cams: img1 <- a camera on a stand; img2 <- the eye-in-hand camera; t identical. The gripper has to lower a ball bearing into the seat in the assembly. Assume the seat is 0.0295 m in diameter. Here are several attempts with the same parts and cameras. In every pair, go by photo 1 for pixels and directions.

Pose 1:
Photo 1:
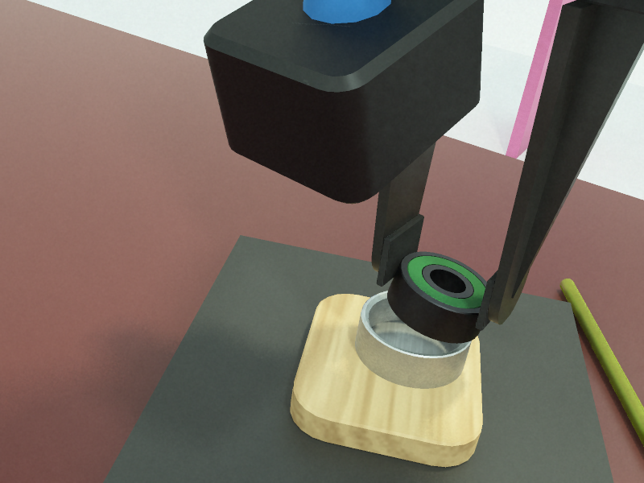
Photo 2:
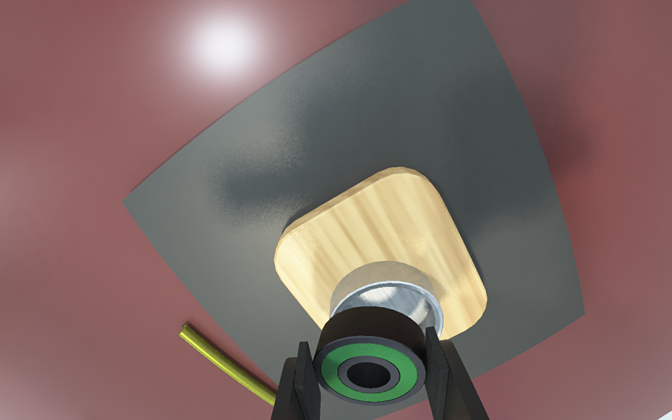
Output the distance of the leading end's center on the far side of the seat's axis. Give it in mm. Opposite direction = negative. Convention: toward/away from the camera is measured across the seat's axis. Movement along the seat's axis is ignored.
-2.5
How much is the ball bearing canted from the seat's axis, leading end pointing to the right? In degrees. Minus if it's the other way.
-10
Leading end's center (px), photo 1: x=433, y=309
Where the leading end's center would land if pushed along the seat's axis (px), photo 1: x=428, y=328
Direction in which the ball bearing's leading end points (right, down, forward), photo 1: [-0.30, 0.81, 0.50]

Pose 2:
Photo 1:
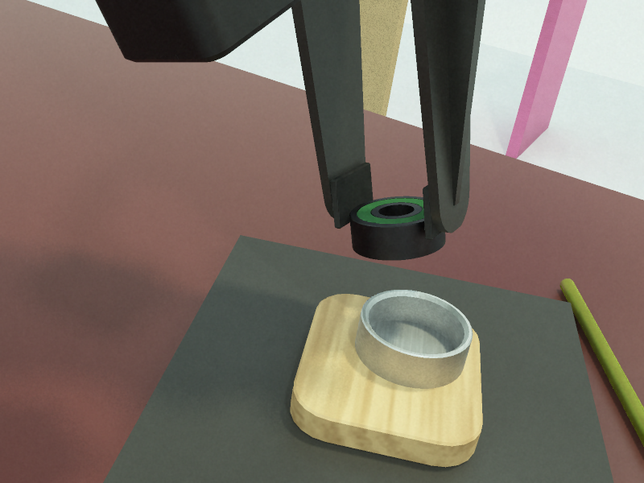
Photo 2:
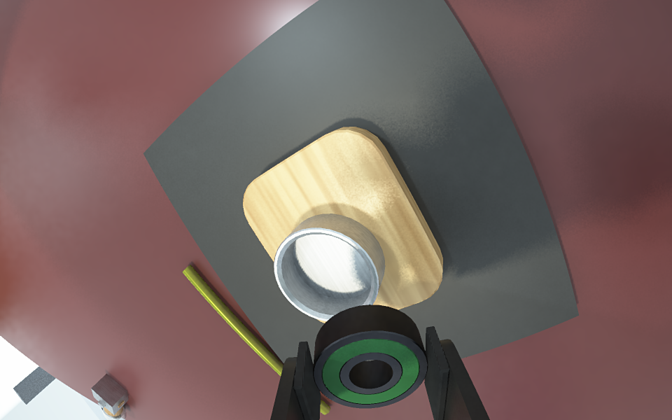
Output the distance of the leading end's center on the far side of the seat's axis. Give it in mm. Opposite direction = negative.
17.1
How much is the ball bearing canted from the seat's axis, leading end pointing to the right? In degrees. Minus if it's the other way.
15
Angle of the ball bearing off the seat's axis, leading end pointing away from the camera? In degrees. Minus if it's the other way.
-6
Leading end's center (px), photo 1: x=398, y=242
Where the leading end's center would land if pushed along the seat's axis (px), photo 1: x=389, y=283
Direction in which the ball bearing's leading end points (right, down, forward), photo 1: [0.10, 0.93, 0.35]

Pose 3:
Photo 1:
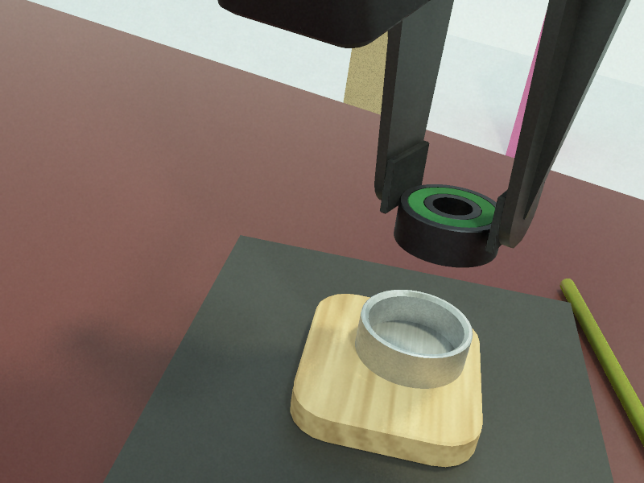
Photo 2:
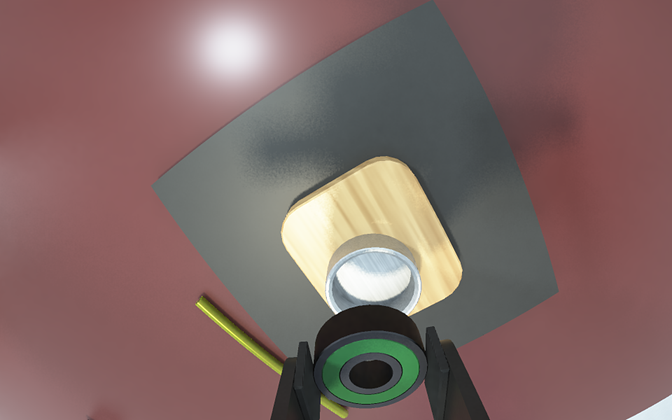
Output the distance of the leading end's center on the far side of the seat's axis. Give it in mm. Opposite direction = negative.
-2.4
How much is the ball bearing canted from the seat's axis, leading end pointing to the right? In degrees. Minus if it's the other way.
2
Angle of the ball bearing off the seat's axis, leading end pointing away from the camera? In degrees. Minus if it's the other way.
-1
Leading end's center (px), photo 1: x=445, y=240
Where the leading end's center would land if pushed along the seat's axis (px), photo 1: x=423, y=327
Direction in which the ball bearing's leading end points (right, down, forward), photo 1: [-0.10, 0.87, 0.48]

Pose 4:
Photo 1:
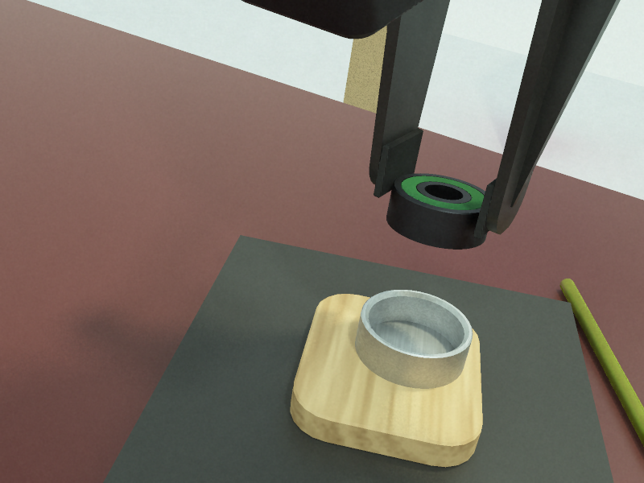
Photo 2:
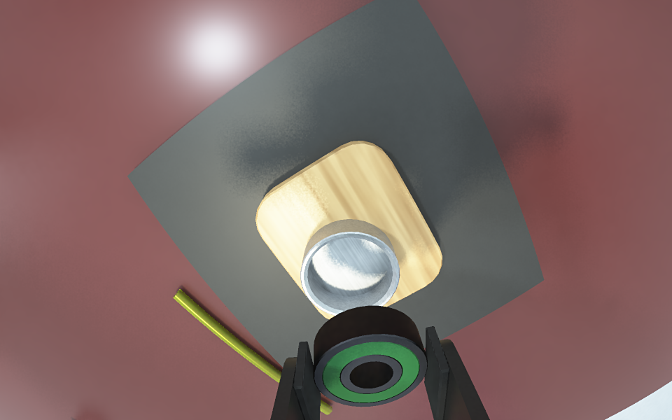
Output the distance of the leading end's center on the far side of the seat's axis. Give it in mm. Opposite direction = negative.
5.6
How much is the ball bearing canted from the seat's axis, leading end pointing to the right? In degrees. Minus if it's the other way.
1
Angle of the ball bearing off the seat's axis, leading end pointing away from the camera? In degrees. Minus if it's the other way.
-4
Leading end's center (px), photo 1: x=435, y=226
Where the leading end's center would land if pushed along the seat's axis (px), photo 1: x=415, y=310
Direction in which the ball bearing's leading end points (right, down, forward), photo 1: [-0.15, 0.89, 0.43]

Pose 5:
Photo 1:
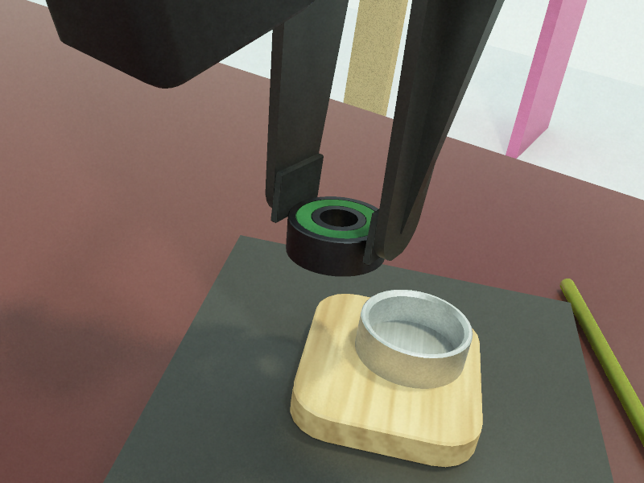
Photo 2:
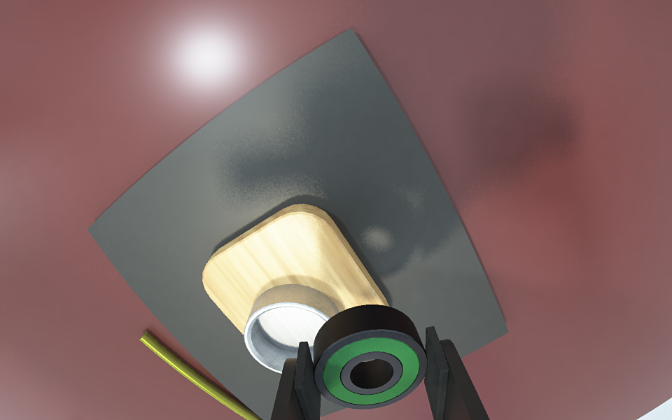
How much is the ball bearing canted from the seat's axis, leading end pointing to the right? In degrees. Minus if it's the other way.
4
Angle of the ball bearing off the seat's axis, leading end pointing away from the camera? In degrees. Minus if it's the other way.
-1
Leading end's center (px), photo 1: x=335, y=250
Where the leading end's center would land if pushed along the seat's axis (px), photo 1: x=326, y=302
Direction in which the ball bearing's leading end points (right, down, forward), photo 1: [-0.08, 0.88, 0.47]

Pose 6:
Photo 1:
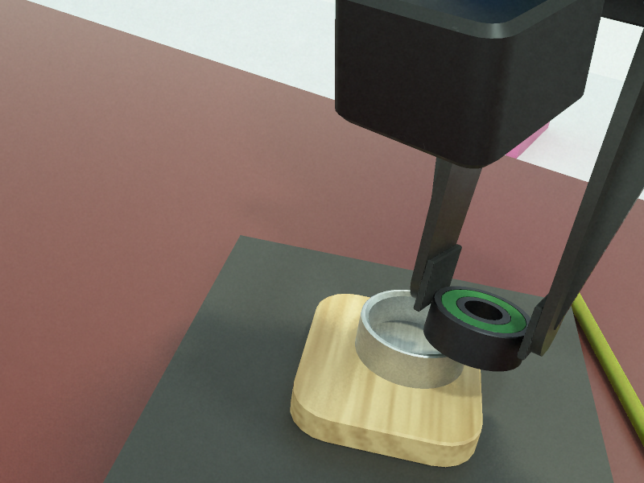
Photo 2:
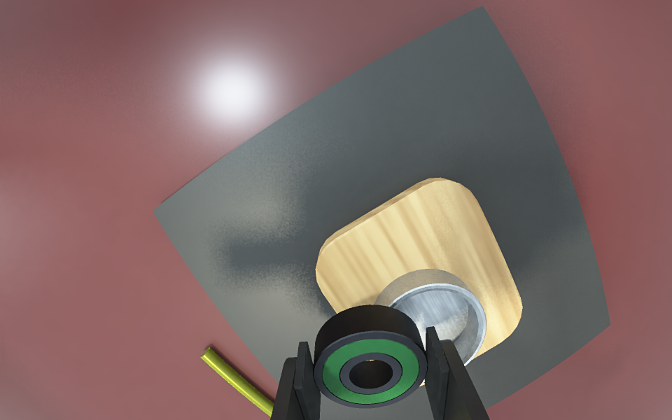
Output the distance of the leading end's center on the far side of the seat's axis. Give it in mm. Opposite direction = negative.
-7.1
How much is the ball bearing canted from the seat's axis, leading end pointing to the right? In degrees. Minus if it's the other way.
-2
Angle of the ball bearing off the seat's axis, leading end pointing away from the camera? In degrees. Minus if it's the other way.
-8
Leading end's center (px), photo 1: x=472, y=342
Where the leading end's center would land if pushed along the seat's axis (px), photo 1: x=470, y=350
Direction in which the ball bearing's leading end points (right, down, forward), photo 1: [-0.22, 0.90, 0.37]
